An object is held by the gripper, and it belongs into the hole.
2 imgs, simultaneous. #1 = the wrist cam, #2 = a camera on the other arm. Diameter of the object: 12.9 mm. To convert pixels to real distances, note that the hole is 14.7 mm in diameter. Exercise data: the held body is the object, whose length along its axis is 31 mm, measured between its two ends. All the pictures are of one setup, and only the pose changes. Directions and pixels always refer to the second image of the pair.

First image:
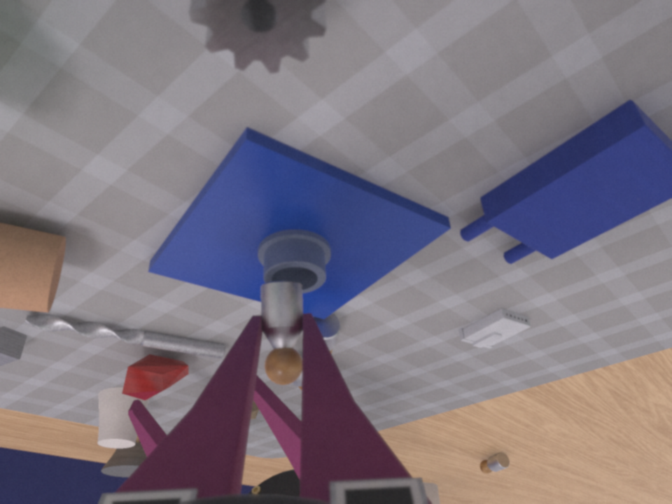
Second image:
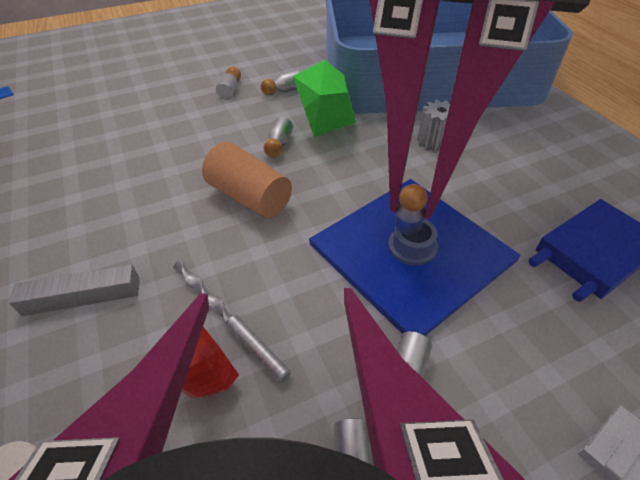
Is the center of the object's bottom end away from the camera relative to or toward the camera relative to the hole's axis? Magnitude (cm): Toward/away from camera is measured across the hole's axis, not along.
Away, 0.16 cm
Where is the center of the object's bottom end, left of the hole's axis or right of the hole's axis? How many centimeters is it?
Left, 0.41 cm
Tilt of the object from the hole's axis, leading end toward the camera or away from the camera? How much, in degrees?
Away, 19 degrees
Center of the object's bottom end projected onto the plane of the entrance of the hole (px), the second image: (407, 227)

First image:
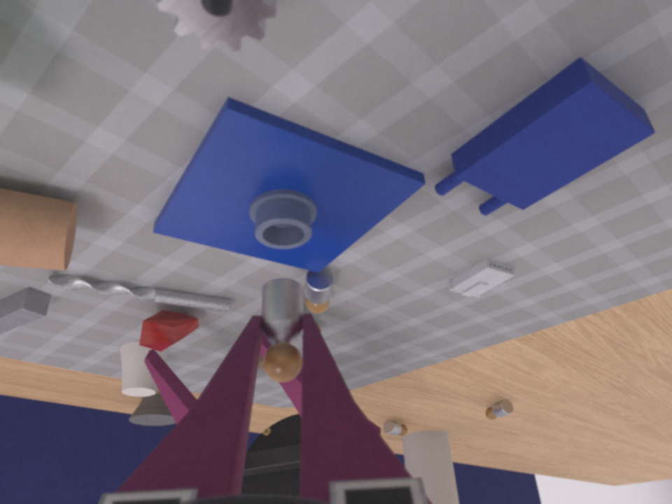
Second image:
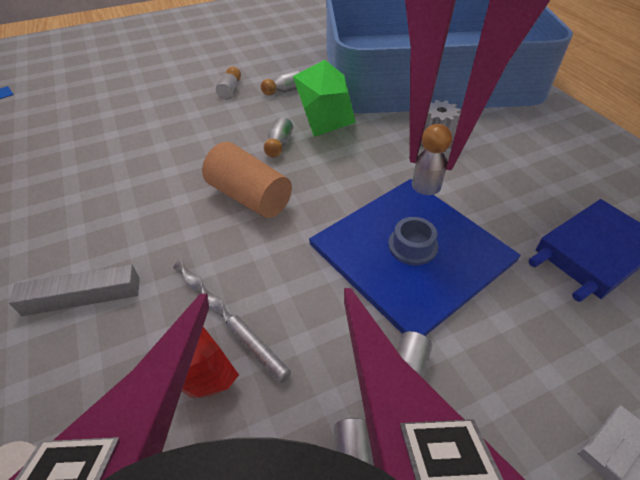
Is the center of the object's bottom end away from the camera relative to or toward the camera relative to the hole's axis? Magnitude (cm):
Away, 0.59 cm
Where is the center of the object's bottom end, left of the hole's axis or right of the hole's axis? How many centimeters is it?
Right, 0.02 cm
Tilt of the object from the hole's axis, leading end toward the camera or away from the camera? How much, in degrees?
0 degrees
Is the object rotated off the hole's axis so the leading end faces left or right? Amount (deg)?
0 degrees
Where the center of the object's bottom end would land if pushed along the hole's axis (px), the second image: (418, 222)

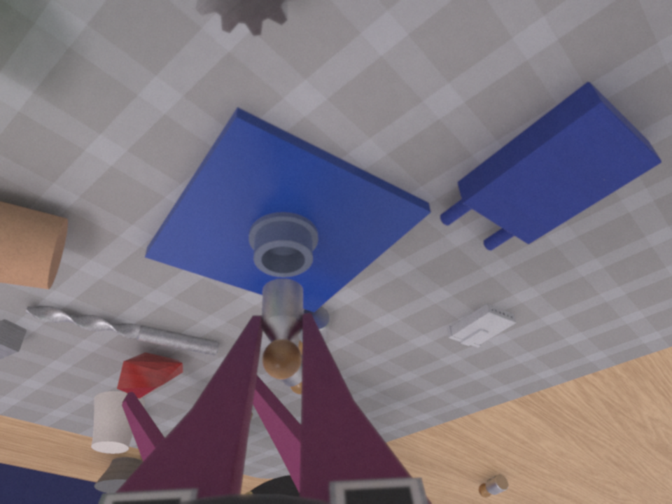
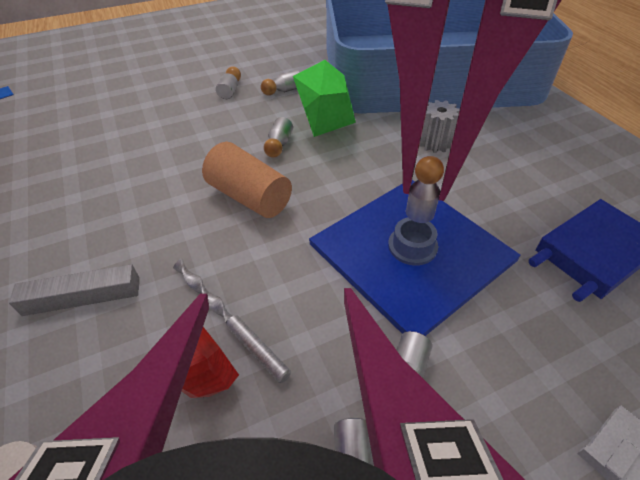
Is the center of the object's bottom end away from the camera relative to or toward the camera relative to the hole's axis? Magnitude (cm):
0.00 cm
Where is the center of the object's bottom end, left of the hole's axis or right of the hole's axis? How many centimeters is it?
0.00 cm
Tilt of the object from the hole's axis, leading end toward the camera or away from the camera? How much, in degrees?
0 degrees
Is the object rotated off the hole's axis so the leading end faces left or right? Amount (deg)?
0 degrees
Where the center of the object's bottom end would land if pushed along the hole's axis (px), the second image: (416, 231)
